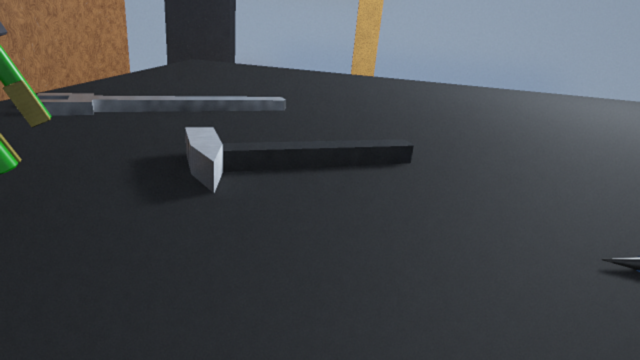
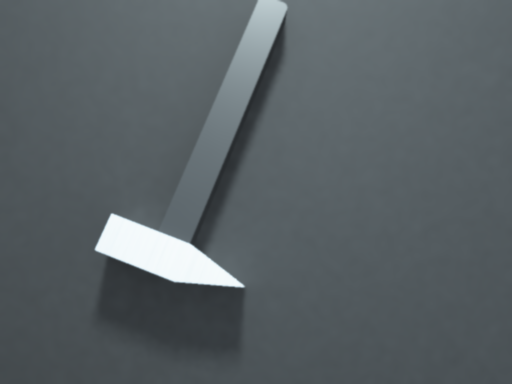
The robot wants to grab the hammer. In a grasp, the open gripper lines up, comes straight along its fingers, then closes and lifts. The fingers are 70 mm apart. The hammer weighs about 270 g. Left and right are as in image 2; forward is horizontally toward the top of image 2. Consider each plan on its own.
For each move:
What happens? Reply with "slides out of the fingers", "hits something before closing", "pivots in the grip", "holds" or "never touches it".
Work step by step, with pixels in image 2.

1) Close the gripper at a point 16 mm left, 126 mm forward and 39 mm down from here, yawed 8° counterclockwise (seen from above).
Open fingertips: [135, 214] and [248, 237]
Their height above the table: 2 mm
Way in: a finger hits the hammer at [117, 232].
Answer: hits something before closing

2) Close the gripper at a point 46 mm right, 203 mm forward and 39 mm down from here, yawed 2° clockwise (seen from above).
Open fingertips: [240, 90] and [343, 126]
Their height above the table: 2 mm
Way in: a finger hits the hammer at [230, 95].
Answer: hits something before closing
